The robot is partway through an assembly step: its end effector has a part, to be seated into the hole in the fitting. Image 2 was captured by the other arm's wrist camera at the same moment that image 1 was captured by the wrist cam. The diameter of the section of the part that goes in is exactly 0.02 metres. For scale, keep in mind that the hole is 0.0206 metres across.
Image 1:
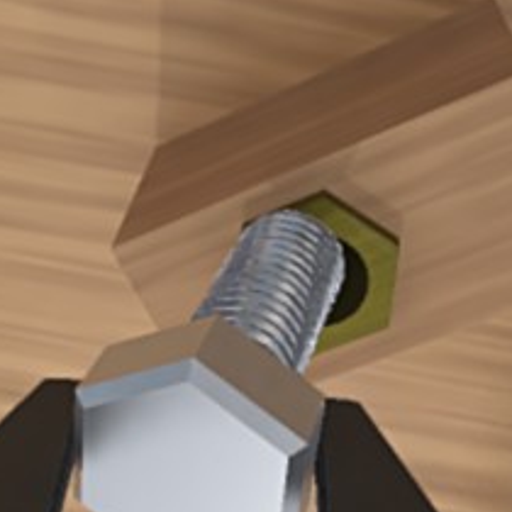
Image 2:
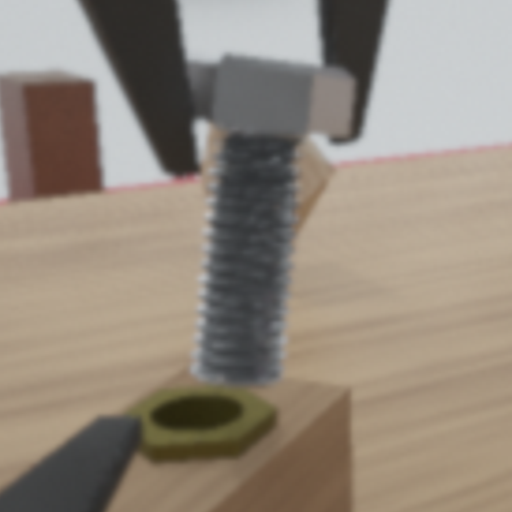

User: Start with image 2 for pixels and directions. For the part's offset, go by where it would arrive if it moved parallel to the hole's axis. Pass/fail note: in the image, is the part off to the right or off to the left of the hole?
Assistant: Off to the right

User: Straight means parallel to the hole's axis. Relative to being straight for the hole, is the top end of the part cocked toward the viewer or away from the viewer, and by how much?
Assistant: Away from the viewer, 6°

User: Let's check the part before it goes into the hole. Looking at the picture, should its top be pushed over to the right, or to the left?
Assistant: Left

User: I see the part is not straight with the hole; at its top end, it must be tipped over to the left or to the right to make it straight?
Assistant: It must be tipped to the left.

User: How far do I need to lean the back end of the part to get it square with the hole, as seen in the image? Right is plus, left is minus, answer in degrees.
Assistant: -8°

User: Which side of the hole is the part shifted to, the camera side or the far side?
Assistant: The camera side, 6.1 mm.

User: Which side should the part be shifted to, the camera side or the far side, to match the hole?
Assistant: The far side, 6.1 mm.

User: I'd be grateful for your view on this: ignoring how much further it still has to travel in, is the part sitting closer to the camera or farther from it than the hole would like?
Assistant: closer
